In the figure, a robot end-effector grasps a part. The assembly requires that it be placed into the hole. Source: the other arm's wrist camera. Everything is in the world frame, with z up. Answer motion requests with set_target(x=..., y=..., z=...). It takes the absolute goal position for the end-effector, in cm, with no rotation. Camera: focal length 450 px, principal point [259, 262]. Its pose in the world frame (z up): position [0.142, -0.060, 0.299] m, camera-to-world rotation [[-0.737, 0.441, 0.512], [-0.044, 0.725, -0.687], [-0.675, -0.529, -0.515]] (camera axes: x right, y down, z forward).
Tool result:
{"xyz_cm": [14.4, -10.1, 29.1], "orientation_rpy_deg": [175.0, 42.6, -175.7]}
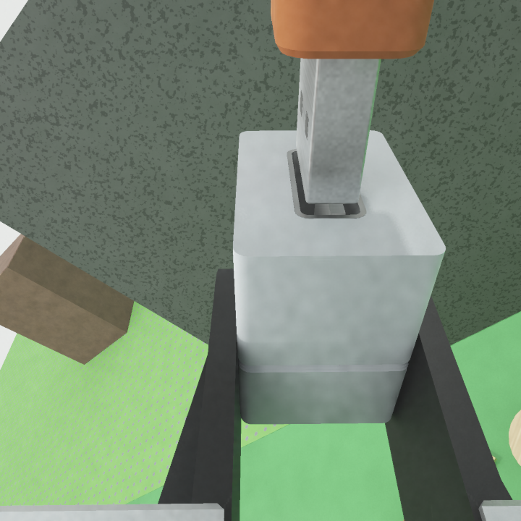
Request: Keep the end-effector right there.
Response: set_target(x=14.4, y=-10.1, z=29.1)

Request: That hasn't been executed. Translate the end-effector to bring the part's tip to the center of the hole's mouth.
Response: set_target(x=14.5, y=-10.1, z=29.0)
